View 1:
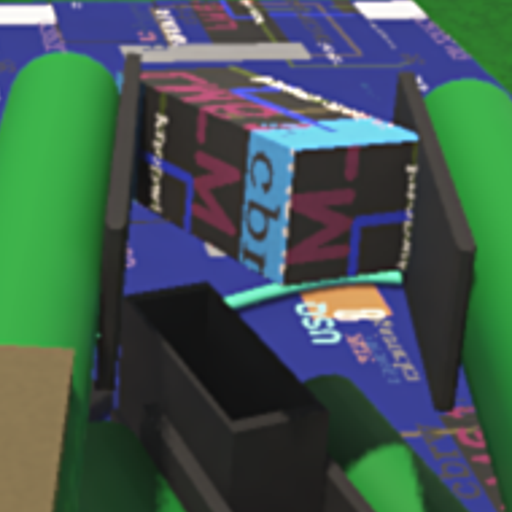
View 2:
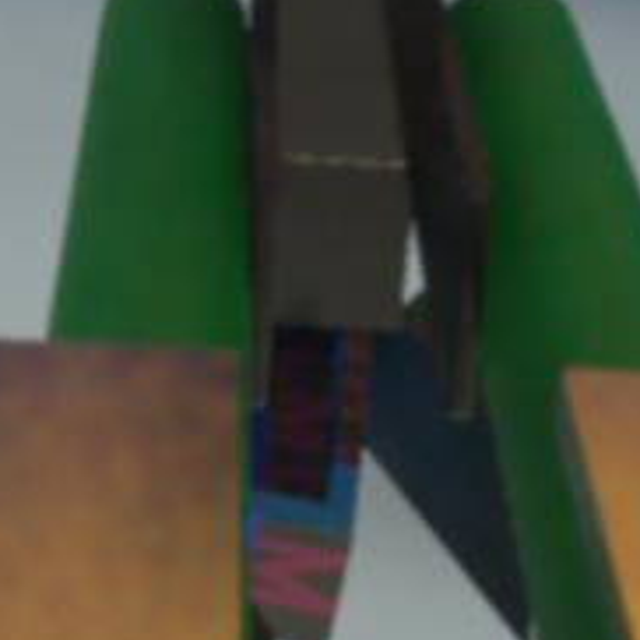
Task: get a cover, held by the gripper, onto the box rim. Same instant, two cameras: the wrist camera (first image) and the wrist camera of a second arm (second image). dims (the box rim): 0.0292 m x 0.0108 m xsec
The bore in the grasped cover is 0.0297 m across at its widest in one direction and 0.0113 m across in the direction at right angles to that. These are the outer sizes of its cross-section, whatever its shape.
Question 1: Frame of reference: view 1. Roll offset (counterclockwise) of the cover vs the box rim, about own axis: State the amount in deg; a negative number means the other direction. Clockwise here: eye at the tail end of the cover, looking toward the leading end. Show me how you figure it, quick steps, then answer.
Across its leading end, its midline runs from (187, 234) to (313, 219)
Matched to the box rim, that would run from (183, 231) to (317, 222)
So it's rolled about 6° counterclockwise
Answer: 6
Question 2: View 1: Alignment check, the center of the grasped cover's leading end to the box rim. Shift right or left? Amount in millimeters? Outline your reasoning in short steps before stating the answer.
Leading end at (251, 226), box rim at (219, 349)
Gap along the axis ≈ 13.9 mm
Pushed straight on, it lands at (243, 344)
Its miss has a component of 23.7 px right
Scale that way ≈ 9.25 px/mm
Offset = 23.7 / 9.25 = 2.6 mm
Answer: 2.6 mm left
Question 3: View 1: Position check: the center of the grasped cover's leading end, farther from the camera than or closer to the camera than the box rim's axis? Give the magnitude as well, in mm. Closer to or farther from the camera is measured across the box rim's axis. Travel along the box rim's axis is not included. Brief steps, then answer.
View 1: leading end at (251, 226), box rim at (219, 349)
View 2: leading end at (278, 362), box rim at (325, 224)
Let g be the gap along the axis, d the offset away from view 1's camera, and s the offset to the right in view 1
s ≈ 2.6 mm
In view 1 it looks 12.8 mm out along the axis: 0.87 g + 0.5 d = 12.8
In view 2 it looks 12.0 mm out along the axis: 0.85 g - 0.44 d + 0.28 s = 12.0
Solving: g = 13.9 mm, d = 1.3 mm
Answer: 1.3 mm farther
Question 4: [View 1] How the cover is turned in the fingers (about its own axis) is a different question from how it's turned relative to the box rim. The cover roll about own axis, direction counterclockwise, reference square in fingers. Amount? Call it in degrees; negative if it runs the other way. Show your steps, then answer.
Across its leading end, its midline runs from (187, 234) to (313, 219)
Square in the fingers, that would run from (176, 221) to (327, 232)
So it's rolled about 31° counterclockwise
Answer: 31
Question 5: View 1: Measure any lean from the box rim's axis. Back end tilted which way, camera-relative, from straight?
Away from the camera.
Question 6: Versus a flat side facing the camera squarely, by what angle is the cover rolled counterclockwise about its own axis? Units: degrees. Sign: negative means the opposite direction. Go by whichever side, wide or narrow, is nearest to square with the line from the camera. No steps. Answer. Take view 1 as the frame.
35
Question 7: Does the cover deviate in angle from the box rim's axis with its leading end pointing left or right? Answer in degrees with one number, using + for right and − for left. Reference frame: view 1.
-1
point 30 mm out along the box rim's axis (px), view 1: (236, 87)
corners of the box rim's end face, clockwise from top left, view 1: (122, 295), (207, 280), (329, 411), (233, 432)
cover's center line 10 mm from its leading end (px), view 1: (259, 134)
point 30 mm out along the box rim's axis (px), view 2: (298, 518)
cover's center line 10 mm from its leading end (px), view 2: (261, 448)
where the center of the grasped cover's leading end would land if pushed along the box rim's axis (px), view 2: (290, 222)
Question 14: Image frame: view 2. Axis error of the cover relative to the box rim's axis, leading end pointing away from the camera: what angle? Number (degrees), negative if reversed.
-7
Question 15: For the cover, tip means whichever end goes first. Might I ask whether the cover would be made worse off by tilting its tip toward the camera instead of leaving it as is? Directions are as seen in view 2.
Yes
